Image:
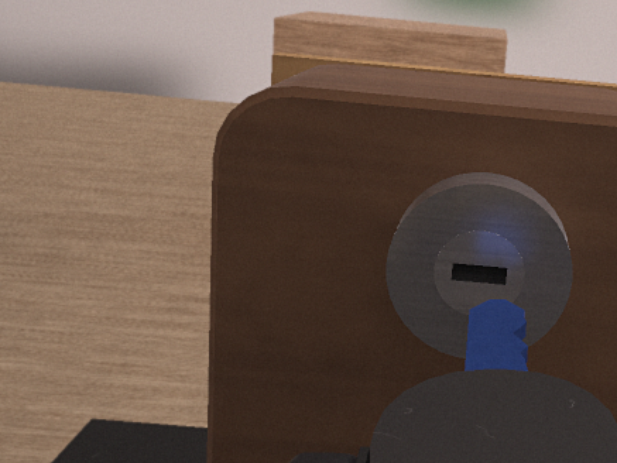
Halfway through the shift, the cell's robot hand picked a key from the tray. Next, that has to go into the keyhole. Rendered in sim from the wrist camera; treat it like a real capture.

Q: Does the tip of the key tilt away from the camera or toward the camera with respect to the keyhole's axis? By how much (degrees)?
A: 2° toward

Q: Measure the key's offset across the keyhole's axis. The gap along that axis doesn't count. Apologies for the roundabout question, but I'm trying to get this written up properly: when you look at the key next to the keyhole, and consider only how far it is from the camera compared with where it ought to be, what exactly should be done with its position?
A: Move it closer to the camera

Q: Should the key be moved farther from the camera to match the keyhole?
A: No

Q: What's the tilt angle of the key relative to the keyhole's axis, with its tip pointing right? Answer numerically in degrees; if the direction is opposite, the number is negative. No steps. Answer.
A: -1

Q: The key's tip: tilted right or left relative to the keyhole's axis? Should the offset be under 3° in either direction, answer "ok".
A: ok
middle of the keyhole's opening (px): (479, 273)
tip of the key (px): (497, 306)
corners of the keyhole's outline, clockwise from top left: (452, 262), (507, 267), (505, 284), (451, 280)
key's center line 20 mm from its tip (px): (497, 390)
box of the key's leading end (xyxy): [489, 299, 505, 313]
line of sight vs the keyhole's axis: 23°
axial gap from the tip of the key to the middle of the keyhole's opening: 8.2 mm
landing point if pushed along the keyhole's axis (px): (498, 282)
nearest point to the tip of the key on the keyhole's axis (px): (477, 297)
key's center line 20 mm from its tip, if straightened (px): (495, 384)
